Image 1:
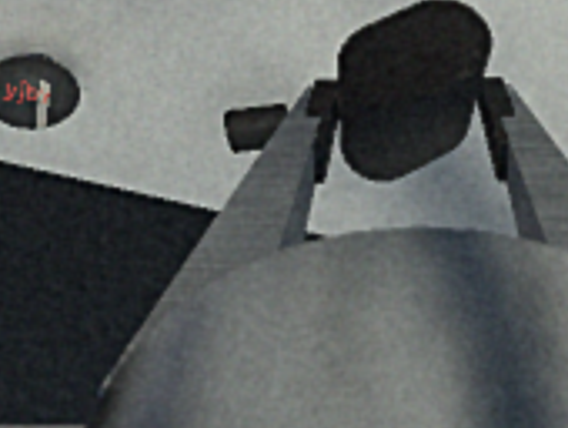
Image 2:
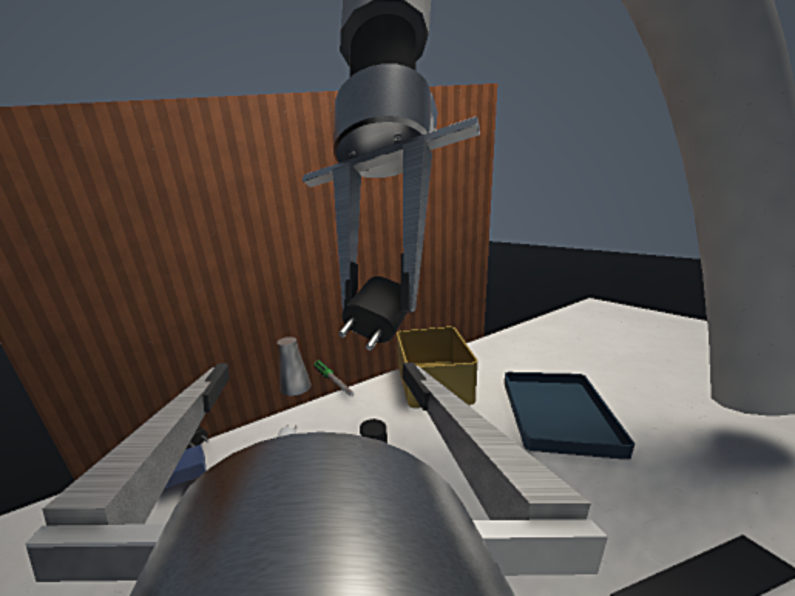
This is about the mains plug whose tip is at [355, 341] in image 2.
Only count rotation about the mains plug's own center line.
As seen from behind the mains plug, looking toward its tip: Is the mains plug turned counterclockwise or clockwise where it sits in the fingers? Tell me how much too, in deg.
Counterclockwise, 30°

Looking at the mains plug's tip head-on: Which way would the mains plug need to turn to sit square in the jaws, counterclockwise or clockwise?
Counterclockwise

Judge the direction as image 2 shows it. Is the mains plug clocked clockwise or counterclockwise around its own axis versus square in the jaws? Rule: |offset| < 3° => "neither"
Clockwise

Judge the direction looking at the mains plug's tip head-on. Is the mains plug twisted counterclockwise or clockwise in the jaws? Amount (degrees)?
Clockwise, 30°
